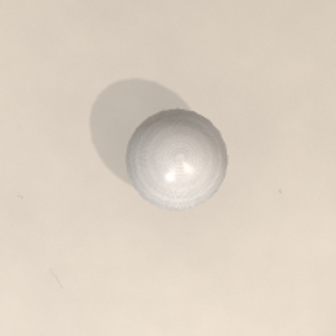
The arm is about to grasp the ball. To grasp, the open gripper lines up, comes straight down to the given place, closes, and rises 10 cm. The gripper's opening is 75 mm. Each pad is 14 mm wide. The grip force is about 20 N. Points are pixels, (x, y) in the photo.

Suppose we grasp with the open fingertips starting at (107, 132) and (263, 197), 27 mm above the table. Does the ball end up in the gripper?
Yes
